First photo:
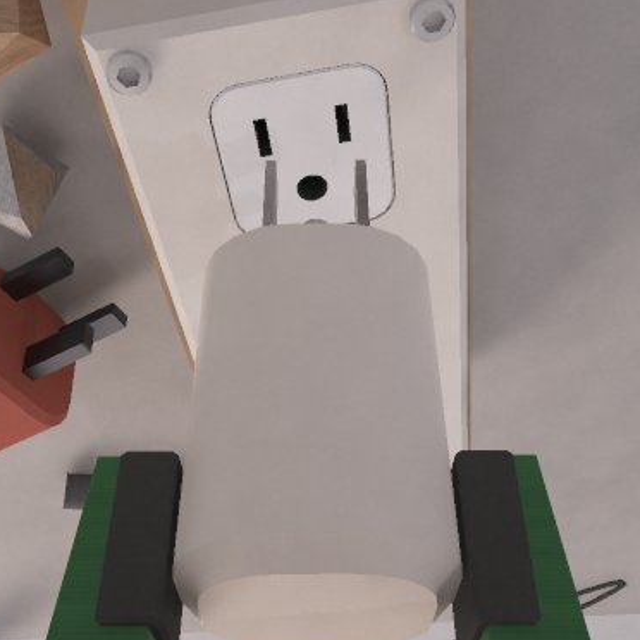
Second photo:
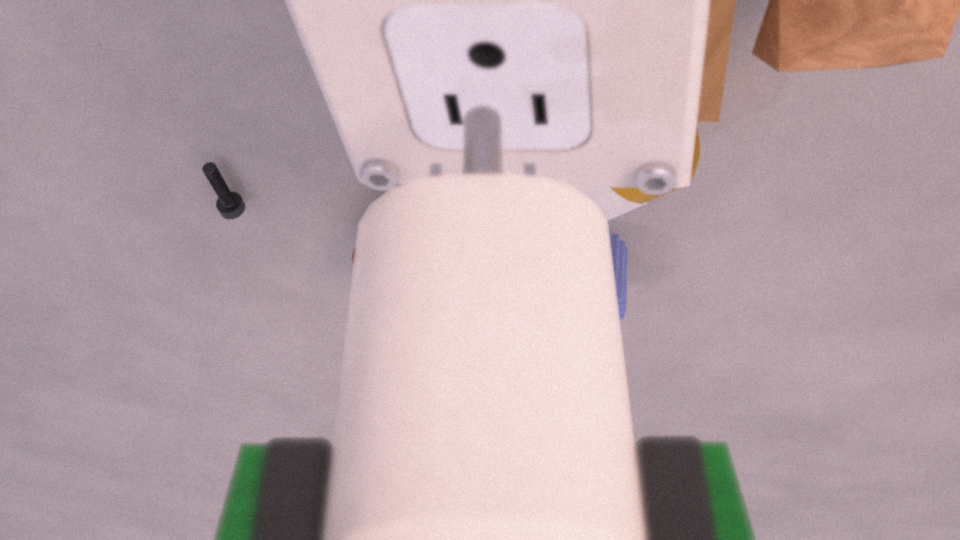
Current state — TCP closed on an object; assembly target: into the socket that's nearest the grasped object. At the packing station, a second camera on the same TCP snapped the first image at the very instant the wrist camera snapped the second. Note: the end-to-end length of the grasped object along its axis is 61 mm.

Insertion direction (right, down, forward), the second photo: [0.11, -0.86, 0.50]
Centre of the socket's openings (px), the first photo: (307, 158)
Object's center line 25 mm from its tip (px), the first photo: (316, 334)
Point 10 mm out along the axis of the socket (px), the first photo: (314, 194)
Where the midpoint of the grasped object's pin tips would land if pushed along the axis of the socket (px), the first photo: (307, 157)
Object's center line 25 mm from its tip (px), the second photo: (483, 299)
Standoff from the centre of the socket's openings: 11.5 mm
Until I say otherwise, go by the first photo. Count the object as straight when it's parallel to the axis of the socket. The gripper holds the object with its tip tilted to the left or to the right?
The tip is tilted to the right.
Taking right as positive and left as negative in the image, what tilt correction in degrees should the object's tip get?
-7.8°
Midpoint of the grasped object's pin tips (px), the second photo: (482, 150)
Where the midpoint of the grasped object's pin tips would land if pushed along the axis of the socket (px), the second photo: (491, 86)
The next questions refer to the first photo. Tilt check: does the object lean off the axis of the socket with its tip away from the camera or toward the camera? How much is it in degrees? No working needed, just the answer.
7.2° toward
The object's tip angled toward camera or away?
toward
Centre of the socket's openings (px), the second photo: (491, 85)
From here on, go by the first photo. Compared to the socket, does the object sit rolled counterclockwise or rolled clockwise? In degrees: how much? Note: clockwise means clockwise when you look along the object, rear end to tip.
6.8° clockwise
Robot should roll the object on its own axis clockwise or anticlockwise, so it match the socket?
anticlockwise
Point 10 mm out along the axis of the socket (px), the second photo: (484, 141)
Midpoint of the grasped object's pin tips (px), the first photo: (315, 199)
